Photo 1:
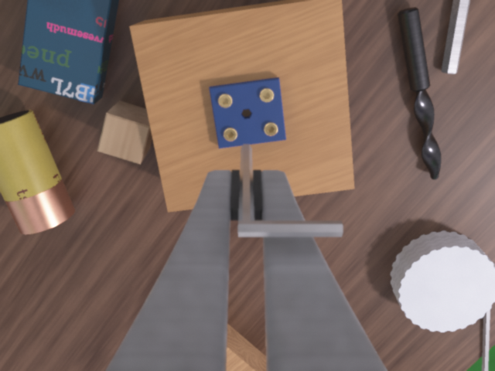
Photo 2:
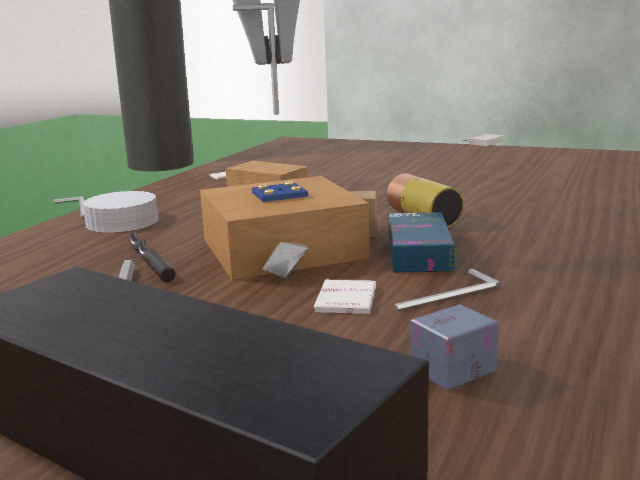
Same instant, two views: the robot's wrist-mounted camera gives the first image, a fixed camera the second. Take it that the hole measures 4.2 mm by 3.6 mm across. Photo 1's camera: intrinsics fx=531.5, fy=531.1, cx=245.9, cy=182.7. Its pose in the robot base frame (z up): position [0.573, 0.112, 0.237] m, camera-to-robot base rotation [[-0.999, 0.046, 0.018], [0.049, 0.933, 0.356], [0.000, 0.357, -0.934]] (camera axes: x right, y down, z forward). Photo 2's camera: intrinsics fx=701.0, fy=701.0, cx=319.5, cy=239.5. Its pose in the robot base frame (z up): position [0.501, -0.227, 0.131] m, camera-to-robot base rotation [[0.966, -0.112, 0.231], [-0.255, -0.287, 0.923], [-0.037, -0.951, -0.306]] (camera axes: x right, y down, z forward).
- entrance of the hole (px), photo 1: (246, 113)
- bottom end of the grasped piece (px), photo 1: (246, 148)
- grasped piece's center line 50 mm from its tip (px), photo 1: (246, 214)
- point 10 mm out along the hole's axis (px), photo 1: (246, 120)
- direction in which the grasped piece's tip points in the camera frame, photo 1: [0.00, -0.36, 0.93]
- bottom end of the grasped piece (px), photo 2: (276, 114)
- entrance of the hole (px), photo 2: (280, 189)
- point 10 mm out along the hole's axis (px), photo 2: (279, 171)
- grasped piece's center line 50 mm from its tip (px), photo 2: (271, 20)
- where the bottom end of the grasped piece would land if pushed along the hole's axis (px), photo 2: (280, 188)
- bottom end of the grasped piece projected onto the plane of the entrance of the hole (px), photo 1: (246, 115)
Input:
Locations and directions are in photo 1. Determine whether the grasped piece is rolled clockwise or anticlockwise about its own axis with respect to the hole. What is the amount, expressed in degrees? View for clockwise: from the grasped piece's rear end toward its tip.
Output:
clockwise, 8 deg
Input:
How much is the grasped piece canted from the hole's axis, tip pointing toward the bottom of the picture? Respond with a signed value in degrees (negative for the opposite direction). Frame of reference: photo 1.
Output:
0
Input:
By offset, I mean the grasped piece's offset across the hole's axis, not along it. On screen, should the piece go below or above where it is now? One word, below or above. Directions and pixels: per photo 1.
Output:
above
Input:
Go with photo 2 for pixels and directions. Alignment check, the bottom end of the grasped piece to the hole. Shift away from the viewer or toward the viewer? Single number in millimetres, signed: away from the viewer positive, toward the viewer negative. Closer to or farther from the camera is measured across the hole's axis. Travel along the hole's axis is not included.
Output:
-0.7
